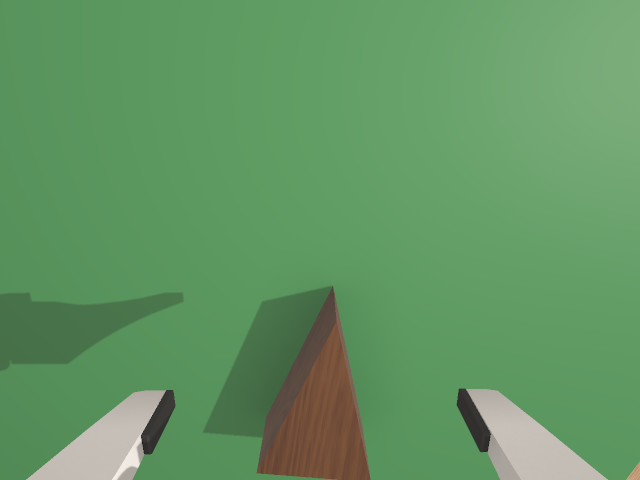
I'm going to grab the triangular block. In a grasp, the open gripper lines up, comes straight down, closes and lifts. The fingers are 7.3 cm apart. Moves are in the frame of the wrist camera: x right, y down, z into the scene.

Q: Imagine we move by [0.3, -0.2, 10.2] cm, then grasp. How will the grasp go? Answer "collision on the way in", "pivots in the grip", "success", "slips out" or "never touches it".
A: success

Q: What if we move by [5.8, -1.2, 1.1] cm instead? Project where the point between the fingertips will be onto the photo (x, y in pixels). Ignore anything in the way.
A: [516, 338]

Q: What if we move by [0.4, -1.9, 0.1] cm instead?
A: [331, 323]

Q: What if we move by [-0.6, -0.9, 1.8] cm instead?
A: [298, 343]

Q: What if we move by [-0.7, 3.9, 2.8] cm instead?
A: [297, 478]

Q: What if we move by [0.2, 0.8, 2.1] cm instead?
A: [324, 393]

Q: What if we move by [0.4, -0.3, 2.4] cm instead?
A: [329, 354]

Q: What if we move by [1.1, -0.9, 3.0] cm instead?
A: [350, 333]

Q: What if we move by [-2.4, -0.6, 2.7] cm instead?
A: [246, 343]
